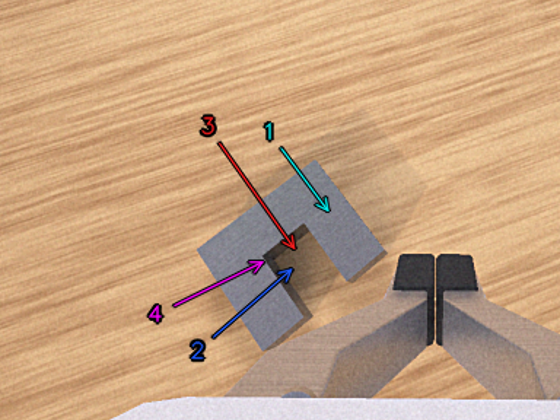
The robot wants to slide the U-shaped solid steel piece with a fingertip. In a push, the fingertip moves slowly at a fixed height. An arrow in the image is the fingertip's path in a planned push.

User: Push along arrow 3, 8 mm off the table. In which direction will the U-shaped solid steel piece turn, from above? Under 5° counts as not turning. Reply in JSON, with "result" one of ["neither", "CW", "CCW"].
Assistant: {"result": "neither"}
